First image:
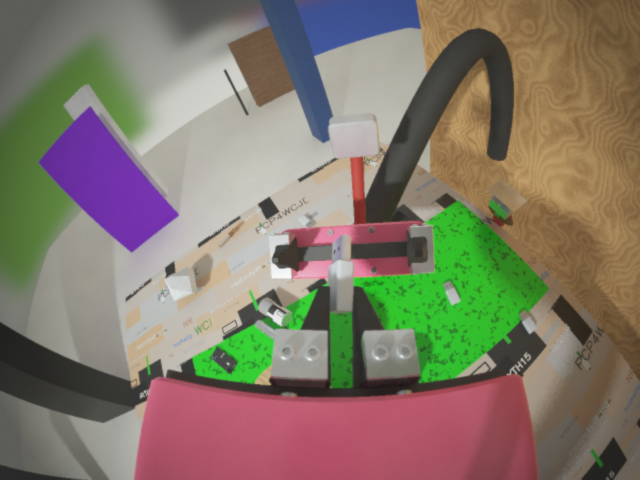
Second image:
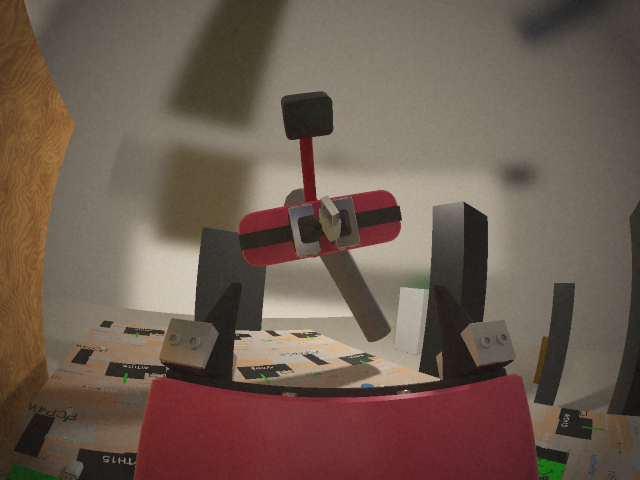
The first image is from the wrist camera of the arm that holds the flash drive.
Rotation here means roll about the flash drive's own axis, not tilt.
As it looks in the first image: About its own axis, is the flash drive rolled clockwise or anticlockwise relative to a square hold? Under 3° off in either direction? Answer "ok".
clockwise

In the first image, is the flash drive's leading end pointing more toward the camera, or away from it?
away
